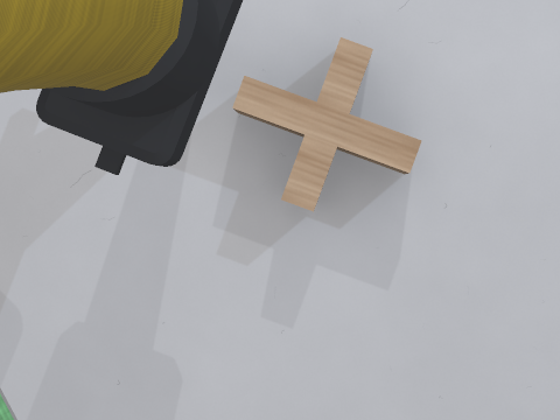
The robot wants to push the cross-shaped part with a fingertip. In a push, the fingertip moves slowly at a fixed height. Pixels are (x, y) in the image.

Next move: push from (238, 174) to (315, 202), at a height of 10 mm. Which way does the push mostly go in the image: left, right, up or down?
right

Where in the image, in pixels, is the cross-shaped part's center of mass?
(327, 126)

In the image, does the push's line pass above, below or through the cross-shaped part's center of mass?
Below it

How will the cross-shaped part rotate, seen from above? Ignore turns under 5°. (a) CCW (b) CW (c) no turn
a
